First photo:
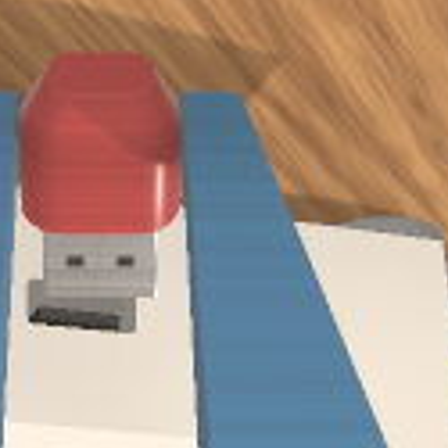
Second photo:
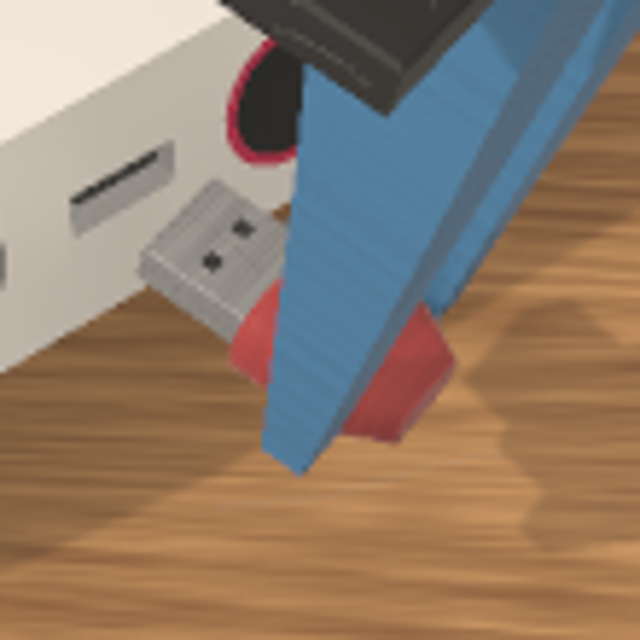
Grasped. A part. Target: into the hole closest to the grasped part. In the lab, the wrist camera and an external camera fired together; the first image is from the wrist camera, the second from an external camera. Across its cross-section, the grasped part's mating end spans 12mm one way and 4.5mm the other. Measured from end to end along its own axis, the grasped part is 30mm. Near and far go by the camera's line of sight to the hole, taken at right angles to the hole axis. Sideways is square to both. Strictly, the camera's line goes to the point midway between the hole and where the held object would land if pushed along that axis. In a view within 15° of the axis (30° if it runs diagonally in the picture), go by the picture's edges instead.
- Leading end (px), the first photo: x=100, y=282
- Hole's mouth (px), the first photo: x=82, y=306
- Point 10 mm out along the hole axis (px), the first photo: x=109, y=273
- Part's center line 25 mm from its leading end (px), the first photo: x=100, y=108
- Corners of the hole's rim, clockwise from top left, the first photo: x=27, y=277, x=135, y=290, x=136, y=334, x=26, y=323
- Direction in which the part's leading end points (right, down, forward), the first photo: [0.00, 0.82, 0.57]
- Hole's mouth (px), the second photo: x=123, y=188
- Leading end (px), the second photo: x=174, y=225
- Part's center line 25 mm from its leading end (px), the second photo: x=386, y=374
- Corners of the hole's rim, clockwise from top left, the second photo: x=68, y=199, x=172, y=138, x=177, y=179, x=73, y=239
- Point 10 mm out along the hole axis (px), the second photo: x=187, y=239
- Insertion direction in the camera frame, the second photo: [-0.64, -0.45, 0.62]
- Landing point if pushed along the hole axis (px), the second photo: x=125, y=186
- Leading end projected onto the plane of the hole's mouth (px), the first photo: x=79, y=306

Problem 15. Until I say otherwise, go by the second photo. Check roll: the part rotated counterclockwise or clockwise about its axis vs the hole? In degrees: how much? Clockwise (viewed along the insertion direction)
Clockwise, 3 deg

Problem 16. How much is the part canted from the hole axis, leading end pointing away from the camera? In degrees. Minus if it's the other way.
-26

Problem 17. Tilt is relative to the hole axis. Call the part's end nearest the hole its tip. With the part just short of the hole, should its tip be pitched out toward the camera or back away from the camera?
Back away from the camera

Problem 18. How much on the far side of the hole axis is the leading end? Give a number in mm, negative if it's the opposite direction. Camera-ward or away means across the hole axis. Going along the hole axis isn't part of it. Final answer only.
+0.1

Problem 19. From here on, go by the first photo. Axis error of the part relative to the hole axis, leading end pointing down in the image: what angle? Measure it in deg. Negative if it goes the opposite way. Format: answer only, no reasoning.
+20

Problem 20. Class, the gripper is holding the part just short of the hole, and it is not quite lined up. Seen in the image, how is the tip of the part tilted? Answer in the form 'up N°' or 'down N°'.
down 20°
